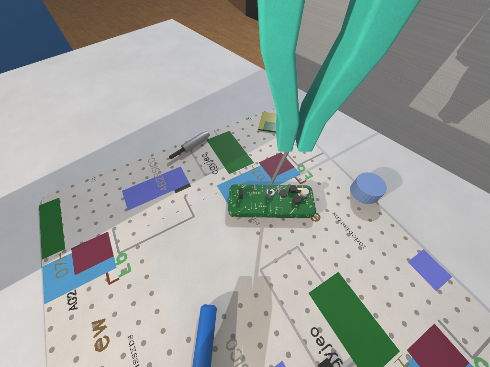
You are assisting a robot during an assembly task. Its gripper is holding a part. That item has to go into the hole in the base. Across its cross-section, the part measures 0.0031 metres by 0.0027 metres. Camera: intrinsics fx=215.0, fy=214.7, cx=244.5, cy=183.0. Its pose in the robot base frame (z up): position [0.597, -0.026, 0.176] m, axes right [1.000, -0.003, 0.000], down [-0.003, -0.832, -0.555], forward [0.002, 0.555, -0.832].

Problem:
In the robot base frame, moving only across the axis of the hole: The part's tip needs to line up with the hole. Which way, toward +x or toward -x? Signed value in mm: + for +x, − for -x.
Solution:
-0.7

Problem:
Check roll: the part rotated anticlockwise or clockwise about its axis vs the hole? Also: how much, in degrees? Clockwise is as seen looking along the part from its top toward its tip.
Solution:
Can't tell exactly from this view: somewhere between 52 degrees clockwise and 27 degrees anticlockwise. I'd look again from closer, or from another side.

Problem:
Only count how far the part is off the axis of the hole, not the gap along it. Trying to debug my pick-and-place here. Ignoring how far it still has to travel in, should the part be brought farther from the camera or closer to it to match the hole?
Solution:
Closer

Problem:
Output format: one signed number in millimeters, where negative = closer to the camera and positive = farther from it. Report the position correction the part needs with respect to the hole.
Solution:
-7.1

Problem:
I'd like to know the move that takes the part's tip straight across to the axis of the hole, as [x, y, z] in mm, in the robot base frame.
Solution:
[-0.7, -7.1, 0.0]

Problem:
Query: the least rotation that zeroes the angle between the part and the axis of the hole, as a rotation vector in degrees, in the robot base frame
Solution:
[0, -10, 0]

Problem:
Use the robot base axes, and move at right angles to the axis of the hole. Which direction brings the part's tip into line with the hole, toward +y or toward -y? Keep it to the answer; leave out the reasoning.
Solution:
-y

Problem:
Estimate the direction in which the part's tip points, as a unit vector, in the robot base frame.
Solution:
[-0.17, 0.00, -0.99]

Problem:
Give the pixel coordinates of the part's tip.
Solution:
[271, 183]

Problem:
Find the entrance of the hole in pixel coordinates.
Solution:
[270, 192]

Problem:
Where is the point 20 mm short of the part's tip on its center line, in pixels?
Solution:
[277, 170]

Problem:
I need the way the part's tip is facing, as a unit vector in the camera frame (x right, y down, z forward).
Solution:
[-0.17, 0.54, 0.82]

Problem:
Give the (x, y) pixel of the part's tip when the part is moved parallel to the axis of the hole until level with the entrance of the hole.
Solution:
[270, 185]

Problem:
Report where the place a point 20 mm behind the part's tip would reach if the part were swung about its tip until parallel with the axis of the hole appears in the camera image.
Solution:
[273, 169]
